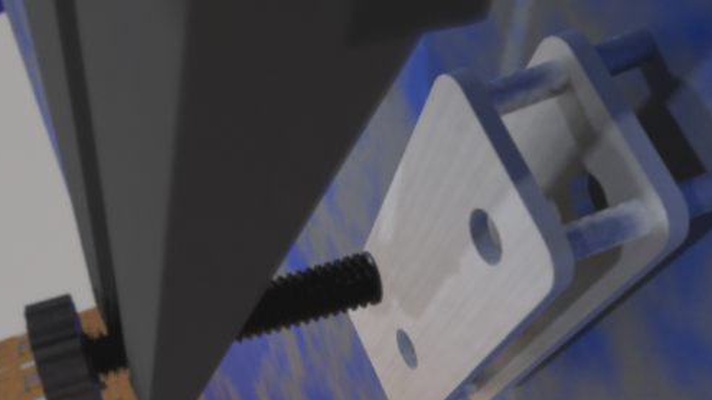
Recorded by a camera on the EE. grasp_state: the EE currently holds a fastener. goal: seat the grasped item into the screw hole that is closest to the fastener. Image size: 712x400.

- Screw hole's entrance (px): (485, 237)
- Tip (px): (373, 277)
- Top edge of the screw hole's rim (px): (475, 208)
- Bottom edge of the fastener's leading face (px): (380, 303)
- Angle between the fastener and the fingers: 101°
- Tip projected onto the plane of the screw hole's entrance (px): (486, 235)
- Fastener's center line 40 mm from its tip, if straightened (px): (104, 374)

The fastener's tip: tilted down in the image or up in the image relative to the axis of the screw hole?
Down

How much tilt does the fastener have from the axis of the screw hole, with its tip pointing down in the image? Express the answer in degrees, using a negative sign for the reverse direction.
+4

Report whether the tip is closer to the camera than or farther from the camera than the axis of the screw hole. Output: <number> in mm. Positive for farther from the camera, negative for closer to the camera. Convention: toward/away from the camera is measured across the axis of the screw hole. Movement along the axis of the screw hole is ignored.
-1

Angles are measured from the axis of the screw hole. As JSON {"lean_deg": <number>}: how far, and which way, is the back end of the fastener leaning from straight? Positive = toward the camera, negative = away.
{"lean_deg": -4}
